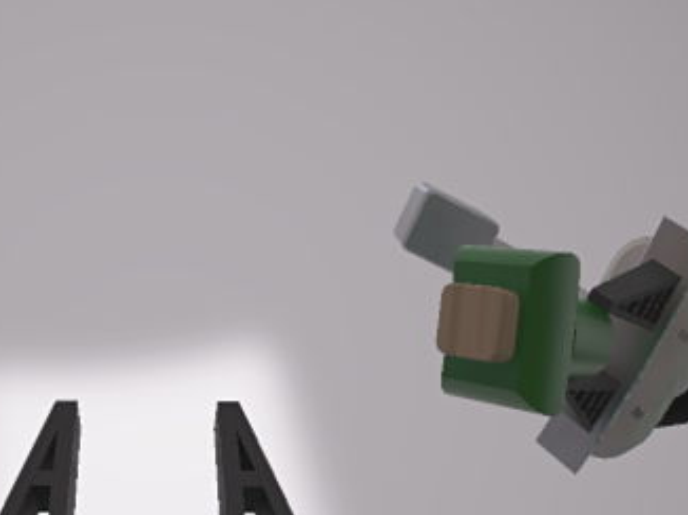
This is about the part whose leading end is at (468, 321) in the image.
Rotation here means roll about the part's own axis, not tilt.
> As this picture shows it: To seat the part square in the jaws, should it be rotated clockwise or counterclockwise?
Clockwise
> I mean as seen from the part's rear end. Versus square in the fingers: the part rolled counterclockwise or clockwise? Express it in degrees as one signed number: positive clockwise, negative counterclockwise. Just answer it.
25
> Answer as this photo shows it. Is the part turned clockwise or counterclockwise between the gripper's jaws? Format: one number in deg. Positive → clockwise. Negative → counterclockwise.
-25
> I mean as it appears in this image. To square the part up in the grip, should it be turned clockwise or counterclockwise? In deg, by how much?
Clockwise, 25°
